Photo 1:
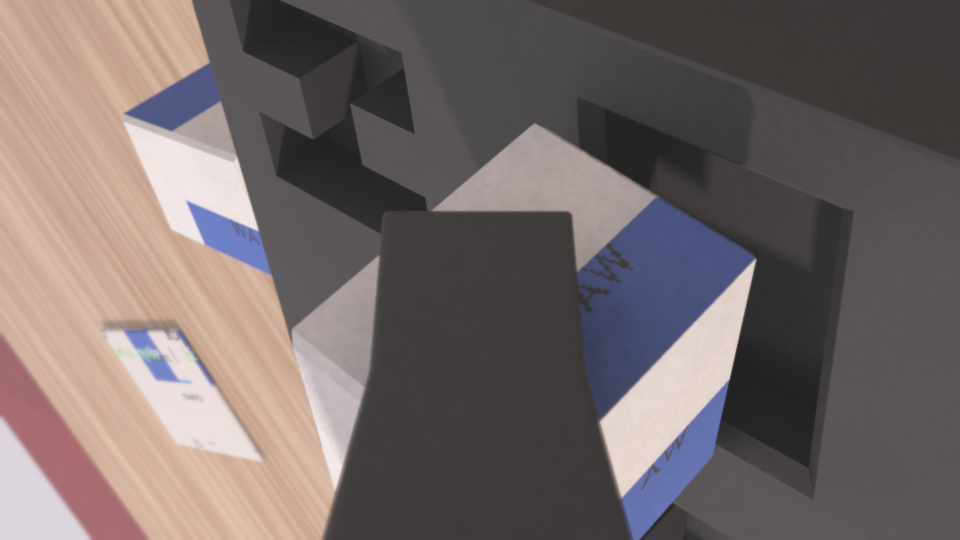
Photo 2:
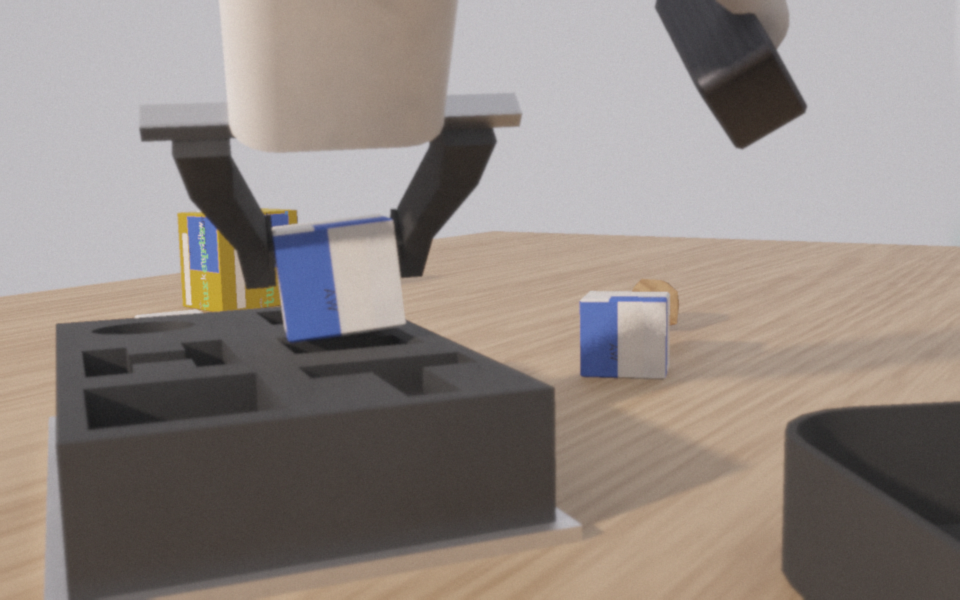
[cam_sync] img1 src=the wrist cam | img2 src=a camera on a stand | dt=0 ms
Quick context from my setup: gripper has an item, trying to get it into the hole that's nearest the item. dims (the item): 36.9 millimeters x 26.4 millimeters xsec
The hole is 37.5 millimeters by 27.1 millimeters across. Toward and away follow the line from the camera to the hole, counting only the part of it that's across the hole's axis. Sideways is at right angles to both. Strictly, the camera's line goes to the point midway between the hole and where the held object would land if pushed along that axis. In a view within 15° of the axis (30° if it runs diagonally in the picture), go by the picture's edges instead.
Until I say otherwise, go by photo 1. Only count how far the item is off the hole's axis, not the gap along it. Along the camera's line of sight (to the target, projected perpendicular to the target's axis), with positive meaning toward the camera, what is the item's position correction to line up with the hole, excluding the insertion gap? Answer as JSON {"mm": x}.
{"mm": 3.2}

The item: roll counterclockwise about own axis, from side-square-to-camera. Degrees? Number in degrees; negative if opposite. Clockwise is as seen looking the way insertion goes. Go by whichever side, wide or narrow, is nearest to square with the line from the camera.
22

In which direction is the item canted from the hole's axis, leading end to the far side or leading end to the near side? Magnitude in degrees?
5° to the near side

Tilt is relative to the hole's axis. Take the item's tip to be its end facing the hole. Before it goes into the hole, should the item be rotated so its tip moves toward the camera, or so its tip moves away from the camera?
It should be rotated so its tip moves away from the camera.

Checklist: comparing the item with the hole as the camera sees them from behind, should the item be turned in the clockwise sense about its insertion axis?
No

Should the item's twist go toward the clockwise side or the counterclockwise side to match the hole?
counterclockwise
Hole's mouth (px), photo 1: (699, 306)
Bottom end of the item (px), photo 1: (634, 295)
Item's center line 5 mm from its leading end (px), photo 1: (605, 324)
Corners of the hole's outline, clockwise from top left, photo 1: (592, 118), (831, 219), (798, 479), (603, 369)
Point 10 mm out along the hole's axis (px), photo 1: (642, 361)
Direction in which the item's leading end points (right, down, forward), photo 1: [0.67, -0.60, 0.43]
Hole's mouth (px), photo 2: (349, 340)
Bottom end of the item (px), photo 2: (344, 328)
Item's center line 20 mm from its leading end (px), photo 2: (335, 267)
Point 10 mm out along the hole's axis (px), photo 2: (348, 309)
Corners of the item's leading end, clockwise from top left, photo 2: (288, 330), (391, 315), (402, 326), (291, 342)
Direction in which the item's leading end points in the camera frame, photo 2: [0.11, 0.98, 0.16]
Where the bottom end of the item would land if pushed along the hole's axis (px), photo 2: (344, 336)
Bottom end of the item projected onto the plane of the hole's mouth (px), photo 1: (650, 281)
